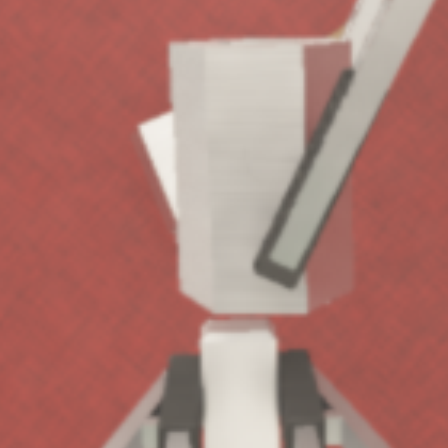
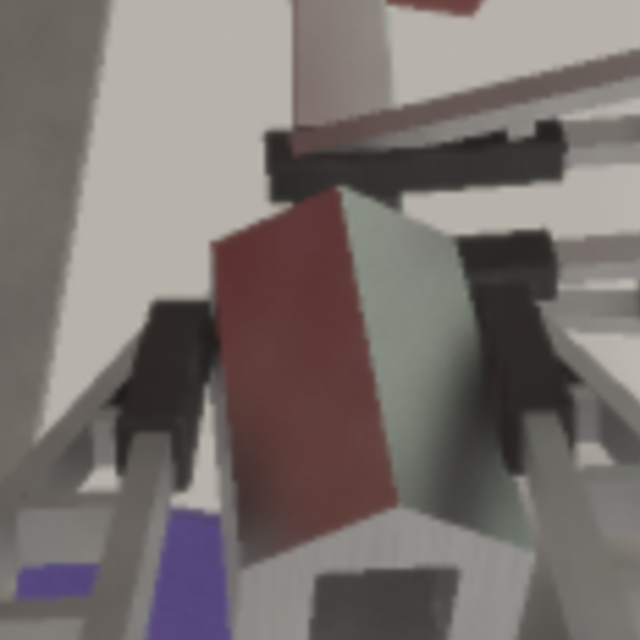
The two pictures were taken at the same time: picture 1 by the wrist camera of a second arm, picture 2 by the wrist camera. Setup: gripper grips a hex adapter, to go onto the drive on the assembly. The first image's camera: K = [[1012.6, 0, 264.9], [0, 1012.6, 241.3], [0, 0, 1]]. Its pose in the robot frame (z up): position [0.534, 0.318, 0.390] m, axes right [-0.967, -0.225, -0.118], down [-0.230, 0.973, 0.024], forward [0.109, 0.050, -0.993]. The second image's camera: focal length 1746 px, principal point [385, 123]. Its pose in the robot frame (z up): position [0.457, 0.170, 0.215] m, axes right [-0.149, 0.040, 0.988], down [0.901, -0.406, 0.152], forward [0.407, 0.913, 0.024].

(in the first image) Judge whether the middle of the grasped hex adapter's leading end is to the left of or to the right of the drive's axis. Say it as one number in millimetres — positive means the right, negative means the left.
5.1
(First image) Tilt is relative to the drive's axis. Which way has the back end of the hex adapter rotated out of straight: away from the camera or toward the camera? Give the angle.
Toward the camera, 5°
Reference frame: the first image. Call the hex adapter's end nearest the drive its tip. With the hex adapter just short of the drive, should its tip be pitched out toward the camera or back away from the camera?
Out toward the camera
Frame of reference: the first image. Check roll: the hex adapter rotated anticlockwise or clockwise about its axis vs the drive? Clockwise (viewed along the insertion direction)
Clockwise
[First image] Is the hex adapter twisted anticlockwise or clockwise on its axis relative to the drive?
Clockwise
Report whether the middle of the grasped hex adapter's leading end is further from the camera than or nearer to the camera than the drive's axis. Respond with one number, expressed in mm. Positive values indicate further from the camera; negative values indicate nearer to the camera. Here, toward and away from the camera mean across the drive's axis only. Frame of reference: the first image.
2.9
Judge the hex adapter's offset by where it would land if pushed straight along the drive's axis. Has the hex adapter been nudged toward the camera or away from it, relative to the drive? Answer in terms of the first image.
Away from it
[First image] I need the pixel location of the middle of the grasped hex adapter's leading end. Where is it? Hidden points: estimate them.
[266, 291]
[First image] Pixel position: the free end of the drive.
[238, 325]
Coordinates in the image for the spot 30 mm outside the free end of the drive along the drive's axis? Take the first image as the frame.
[231, 150]
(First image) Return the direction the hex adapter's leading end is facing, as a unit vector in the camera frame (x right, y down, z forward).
[0.02, 0.97, 0.24]
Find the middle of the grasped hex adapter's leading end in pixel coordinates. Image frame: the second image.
[328, 288]
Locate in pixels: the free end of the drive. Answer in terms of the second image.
[353, 287]
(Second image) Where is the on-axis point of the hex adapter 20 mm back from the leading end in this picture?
[351, 425]
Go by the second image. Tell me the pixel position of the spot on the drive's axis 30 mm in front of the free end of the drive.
[364, 497]
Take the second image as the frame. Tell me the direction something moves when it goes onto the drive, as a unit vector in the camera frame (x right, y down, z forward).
[-0.05, -0.63, 0.78]
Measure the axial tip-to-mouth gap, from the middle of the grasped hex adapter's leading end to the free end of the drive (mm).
5.1
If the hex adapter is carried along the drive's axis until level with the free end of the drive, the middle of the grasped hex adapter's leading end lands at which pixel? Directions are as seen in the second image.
[326, 256]
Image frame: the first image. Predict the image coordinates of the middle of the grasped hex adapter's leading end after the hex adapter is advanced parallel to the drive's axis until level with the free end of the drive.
[267, 320]
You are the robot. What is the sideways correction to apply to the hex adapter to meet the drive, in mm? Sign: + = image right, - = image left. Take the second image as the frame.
+2.8 mm
